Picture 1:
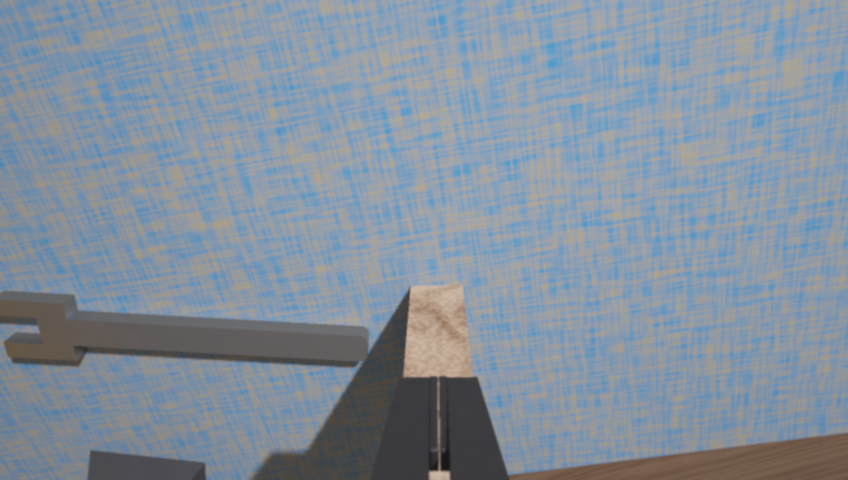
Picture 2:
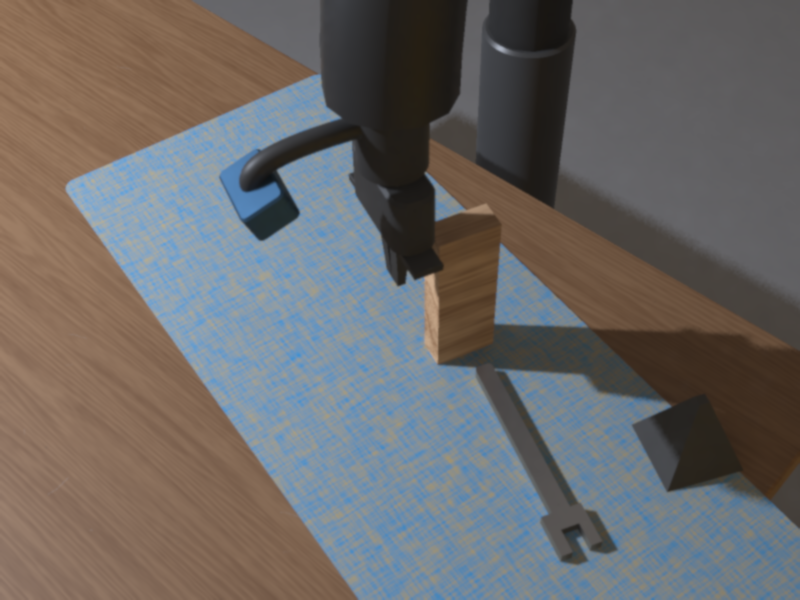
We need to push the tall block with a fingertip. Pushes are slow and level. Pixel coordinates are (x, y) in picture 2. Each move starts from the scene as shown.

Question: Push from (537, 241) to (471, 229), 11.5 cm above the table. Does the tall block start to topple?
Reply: Yes.

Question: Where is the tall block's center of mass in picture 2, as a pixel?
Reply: (460, 288)

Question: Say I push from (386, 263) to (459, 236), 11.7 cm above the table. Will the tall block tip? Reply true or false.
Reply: true
